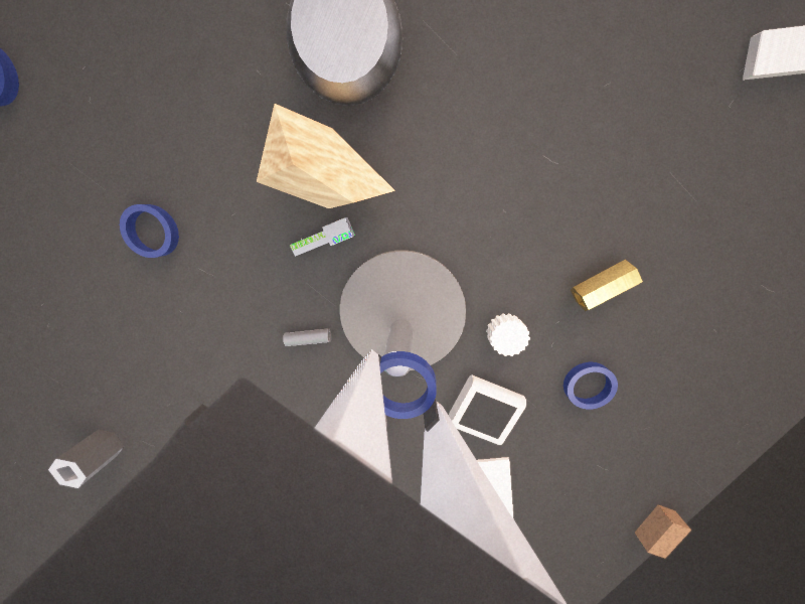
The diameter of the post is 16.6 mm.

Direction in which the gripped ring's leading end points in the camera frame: [0.07, -0.32, 0.94]
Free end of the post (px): [396, 365]
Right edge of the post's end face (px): [409, 366]
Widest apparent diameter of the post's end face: 25 px
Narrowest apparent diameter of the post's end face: 22 px
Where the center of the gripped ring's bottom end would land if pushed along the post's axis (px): [403, 369]
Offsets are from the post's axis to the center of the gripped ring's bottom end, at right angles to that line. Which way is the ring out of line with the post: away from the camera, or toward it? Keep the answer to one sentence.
It is out of line away from the camera.
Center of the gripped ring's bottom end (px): [402, 381]
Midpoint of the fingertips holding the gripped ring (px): [402, 382]
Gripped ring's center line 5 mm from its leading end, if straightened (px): [401, 386]
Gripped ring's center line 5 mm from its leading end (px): [401, 386]
